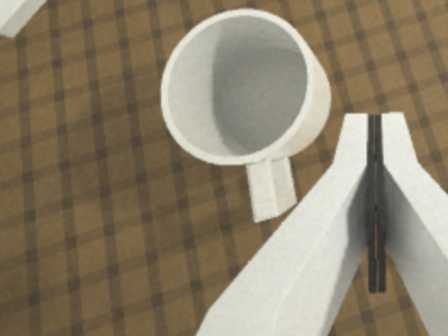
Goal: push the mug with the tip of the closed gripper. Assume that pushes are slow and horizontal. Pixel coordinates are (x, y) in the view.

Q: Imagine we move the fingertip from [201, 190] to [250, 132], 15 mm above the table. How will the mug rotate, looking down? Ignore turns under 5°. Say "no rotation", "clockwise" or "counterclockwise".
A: no rotation
